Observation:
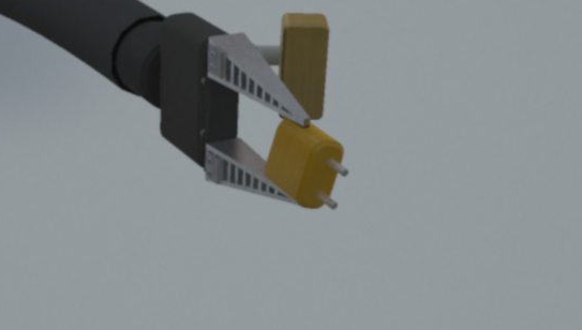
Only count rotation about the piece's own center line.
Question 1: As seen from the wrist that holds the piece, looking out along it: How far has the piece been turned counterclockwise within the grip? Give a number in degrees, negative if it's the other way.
16
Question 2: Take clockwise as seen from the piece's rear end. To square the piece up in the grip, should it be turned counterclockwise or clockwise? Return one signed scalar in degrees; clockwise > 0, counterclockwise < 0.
16
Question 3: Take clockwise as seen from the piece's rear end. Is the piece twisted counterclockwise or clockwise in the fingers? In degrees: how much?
counterclockwise, 16°
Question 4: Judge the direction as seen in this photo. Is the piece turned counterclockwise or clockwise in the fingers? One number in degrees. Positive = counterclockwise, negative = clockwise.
-16
